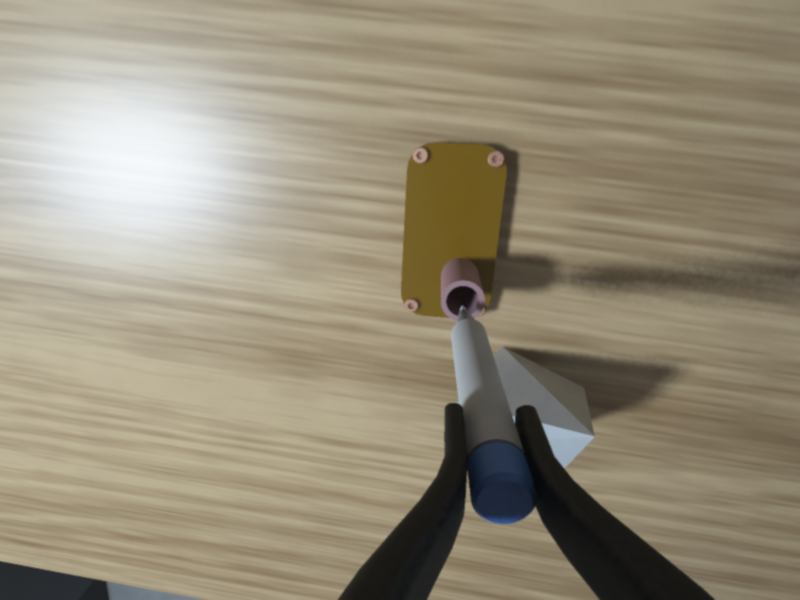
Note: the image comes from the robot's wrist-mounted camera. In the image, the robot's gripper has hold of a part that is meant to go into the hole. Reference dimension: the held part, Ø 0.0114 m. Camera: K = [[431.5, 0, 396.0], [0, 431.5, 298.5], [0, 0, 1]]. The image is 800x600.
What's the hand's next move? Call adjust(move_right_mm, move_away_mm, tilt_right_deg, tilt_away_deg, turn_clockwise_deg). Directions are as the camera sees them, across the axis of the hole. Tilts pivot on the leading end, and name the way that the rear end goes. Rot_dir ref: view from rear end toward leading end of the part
adjust(0.3, -2.0, -2, 1, 0)

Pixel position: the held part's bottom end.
x=462, y=307

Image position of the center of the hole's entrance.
x=462, y=301

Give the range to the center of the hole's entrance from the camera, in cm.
16.9 cm

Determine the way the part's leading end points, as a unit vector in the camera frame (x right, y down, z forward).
[0.07, -0.33, 0.94]

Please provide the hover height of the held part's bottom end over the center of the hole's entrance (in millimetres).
0.6 mm

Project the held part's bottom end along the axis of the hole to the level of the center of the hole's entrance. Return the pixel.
x=462, y=306

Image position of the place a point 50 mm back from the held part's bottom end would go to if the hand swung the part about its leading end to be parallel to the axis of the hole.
x=469, y=371

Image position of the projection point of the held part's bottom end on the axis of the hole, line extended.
x=462, y=302
